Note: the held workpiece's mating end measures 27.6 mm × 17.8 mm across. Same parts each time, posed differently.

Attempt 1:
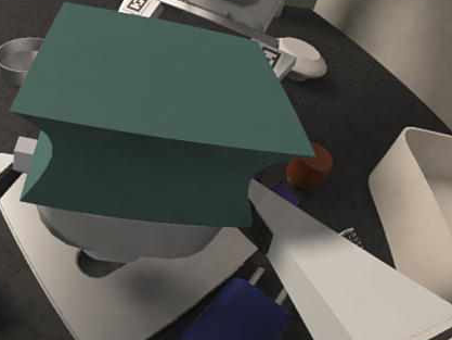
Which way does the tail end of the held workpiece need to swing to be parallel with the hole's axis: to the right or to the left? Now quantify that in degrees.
4° left
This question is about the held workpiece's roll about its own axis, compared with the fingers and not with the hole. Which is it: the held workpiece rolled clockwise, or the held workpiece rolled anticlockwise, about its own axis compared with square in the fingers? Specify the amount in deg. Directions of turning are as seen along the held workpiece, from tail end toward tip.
2° anticlockwise
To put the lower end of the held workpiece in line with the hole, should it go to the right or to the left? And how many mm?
2.2 mm left
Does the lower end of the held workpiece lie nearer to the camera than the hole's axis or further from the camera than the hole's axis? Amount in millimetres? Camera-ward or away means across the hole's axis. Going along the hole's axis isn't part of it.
2.6 mm nearer

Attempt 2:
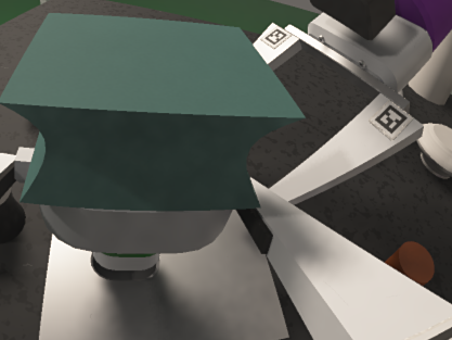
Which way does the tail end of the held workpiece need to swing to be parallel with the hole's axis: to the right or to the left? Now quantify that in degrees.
0°
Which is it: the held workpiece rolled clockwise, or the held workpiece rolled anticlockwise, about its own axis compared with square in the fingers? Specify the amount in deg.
4° anticlockwise
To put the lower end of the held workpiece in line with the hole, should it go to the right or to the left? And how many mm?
0.0 mm
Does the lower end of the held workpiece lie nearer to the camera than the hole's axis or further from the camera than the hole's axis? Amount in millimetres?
0.0 mm

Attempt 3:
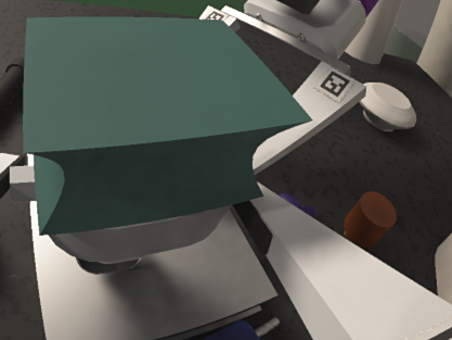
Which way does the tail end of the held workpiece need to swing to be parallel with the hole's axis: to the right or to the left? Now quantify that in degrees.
3° left
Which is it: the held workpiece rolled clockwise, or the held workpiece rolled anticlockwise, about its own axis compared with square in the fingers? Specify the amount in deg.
18° anticlockwise
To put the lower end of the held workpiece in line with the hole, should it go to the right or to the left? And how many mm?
3.7 mm left
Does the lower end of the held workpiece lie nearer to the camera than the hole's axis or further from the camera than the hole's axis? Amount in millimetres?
0.3 mm nearer
